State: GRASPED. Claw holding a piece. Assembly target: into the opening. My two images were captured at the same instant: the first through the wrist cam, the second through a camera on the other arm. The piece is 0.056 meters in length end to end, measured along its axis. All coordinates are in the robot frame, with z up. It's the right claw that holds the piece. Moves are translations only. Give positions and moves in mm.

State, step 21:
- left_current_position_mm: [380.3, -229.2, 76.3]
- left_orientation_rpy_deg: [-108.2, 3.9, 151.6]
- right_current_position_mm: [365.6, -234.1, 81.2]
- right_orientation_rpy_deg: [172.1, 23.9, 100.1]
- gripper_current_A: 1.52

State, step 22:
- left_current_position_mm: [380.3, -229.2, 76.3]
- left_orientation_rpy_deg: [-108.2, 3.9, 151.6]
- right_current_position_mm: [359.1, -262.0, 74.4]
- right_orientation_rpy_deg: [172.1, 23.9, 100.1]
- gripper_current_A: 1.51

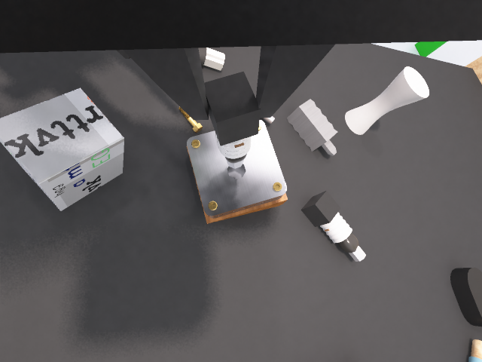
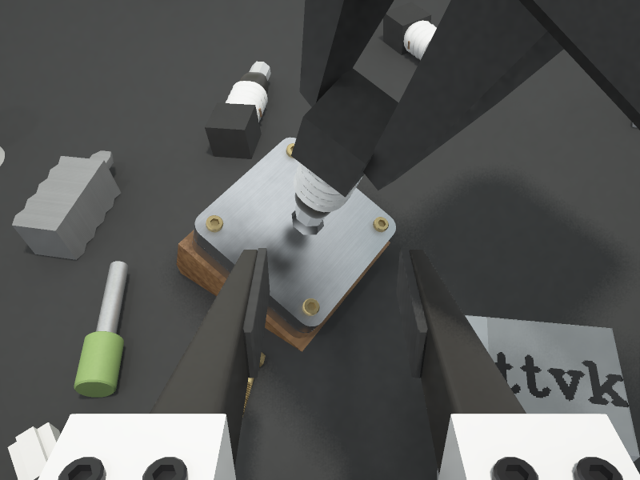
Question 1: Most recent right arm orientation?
[172.1, 23.9, 100.1]
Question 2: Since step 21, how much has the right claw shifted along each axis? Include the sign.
[-6.5, -27.9, -6.8]
